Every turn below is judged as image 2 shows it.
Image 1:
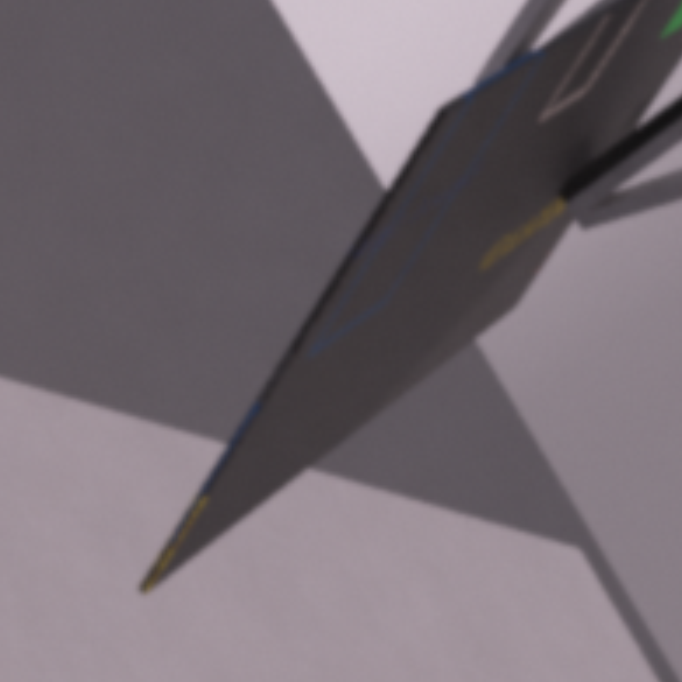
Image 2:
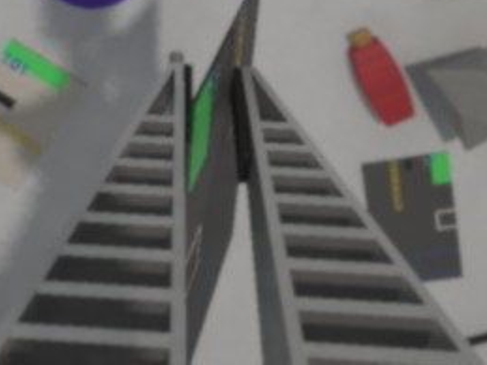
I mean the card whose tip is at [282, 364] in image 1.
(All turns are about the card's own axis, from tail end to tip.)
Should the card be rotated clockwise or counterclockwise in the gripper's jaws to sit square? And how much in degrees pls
counterclockwise, 18°
